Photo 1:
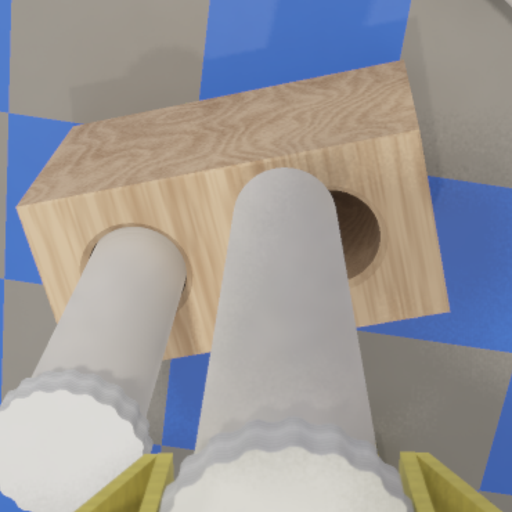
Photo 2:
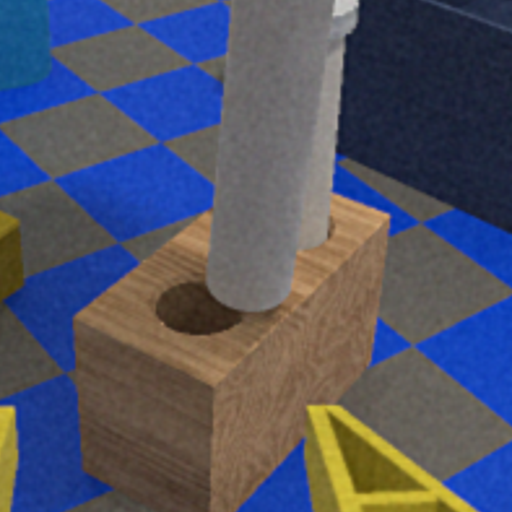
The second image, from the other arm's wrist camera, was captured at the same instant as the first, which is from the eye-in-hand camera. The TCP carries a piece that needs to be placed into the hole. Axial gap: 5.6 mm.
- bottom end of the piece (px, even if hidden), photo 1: [284, 216]
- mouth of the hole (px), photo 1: [329, 240]
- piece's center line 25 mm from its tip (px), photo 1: [285, 256]
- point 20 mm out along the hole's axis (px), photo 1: [329, 284]
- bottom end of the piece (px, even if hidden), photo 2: [248, 283]
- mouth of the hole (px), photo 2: [199, 303]
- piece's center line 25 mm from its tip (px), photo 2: [258, 203]
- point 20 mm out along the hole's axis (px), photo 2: [200, 234]
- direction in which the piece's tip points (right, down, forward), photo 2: [-0.04, 0.75, 0.66]
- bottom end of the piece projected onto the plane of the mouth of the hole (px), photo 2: [247, 302]
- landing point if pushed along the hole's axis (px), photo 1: [286, 205]

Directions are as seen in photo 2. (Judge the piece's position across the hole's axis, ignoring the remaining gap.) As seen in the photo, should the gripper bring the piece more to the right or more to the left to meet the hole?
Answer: It should bring it more to the left.

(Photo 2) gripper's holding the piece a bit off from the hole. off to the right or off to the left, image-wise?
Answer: to the right

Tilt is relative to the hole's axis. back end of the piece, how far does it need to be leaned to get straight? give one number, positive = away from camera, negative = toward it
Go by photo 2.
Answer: +7°

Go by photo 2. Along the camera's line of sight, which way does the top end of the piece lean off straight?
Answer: Toward the camera

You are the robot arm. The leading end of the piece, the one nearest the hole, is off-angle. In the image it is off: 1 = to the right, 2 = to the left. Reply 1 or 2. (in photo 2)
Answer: 2

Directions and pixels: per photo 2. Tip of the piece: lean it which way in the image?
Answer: Right

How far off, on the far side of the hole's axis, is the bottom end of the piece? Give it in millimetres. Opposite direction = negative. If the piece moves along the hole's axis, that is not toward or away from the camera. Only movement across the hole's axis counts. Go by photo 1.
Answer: -6.9

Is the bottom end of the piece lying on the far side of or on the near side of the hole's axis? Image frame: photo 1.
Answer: near side
